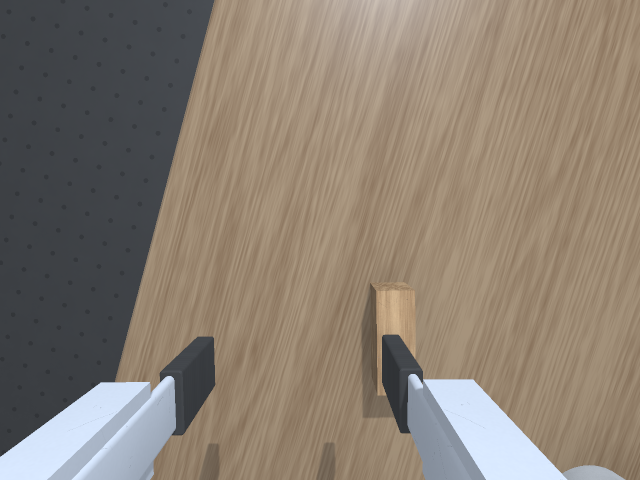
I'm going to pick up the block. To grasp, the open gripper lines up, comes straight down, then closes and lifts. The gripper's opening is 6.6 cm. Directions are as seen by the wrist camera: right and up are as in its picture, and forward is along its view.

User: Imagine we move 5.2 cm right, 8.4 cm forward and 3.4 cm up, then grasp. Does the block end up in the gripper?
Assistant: No
